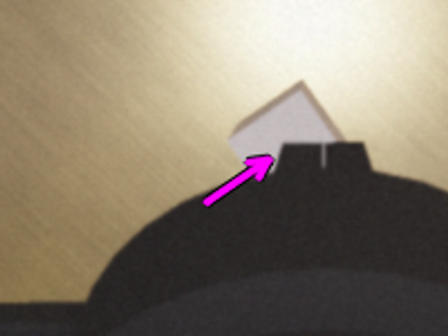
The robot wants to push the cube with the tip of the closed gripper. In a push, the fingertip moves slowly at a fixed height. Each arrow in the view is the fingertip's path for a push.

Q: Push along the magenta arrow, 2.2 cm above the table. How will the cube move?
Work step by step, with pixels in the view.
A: The push goes from (206, 202) to (268, 159).
In the view, it goes mostly right.
The center of mass is at (291, 141). Projected to the push's height, it's at (290, 145).
The push's line passes through the center of mass.
Pushing right, through the center of mass, slides it with almost no turn.
Answer: It slides along with almost no turn.
